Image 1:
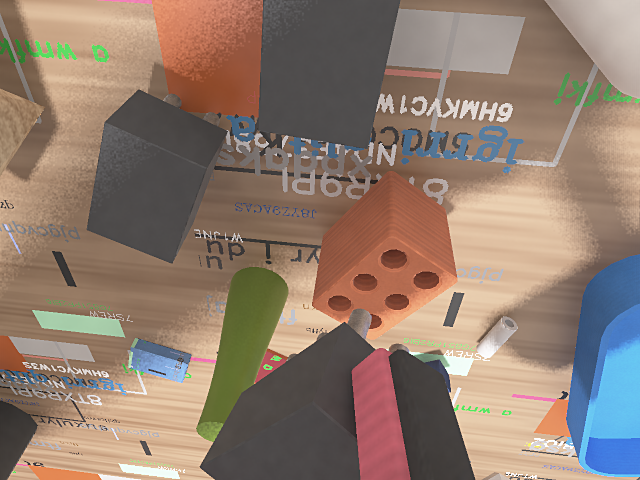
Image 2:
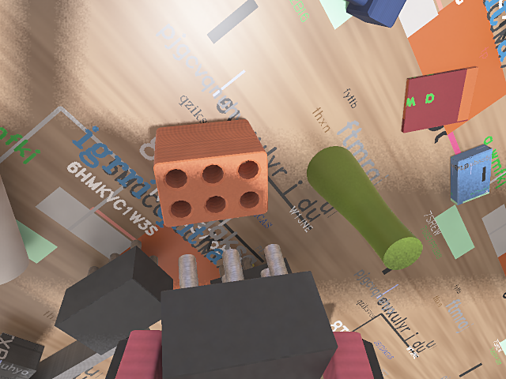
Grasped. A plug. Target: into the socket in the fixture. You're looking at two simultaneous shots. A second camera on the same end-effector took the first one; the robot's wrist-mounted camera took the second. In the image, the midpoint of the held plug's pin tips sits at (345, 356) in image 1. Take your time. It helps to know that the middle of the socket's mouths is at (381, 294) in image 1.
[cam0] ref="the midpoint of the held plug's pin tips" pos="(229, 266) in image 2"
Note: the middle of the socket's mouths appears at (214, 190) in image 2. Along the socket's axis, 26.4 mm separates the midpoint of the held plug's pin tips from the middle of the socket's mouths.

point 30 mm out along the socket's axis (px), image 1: (380, 386)
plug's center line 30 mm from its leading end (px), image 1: (304, 470)
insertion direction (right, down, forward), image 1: [0.11, -0.64, 0.76]
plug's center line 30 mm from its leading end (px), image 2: (249, 373)
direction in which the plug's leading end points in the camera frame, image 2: [-0.19, -0.69, 0.69]
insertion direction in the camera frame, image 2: [-0.20, -0.49, 0.85]
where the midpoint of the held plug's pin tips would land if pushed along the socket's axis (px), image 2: (219, 215)
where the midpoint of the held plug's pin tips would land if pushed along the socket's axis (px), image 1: (351, 278)
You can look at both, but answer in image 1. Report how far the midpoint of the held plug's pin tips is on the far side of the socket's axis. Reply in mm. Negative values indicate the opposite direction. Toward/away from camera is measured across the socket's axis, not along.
-5.9
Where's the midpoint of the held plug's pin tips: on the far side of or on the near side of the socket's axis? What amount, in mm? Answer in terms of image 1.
near side, 5.9 mm
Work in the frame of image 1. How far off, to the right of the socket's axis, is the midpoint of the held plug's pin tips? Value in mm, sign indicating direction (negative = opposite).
-8.6
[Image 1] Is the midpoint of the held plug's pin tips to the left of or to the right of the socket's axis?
left
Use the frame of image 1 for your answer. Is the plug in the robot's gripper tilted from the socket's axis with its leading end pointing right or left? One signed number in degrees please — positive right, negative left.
11
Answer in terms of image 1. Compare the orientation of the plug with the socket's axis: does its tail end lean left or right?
left
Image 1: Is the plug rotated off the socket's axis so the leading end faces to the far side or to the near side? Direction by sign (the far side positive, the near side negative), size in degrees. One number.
9
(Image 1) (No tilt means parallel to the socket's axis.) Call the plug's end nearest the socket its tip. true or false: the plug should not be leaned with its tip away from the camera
true
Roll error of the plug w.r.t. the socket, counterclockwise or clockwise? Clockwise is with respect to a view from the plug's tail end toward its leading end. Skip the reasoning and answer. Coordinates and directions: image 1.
clockwise
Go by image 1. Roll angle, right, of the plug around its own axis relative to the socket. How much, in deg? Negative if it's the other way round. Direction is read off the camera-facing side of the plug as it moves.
3
